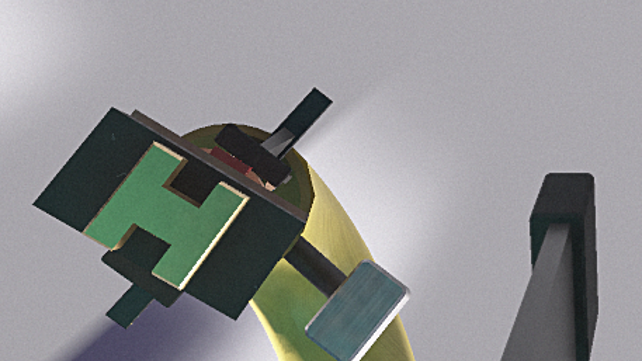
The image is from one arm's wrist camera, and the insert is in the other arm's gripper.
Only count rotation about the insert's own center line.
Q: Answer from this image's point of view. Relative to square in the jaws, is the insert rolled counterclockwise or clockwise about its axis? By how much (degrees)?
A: Counterclockwise, 6°

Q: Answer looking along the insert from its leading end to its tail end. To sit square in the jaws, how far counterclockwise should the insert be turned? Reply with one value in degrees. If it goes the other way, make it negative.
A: -6

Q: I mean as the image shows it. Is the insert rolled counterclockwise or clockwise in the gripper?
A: Counterclockwise

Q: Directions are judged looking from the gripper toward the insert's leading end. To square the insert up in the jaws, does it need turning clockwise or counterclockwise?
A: Counterclockwise
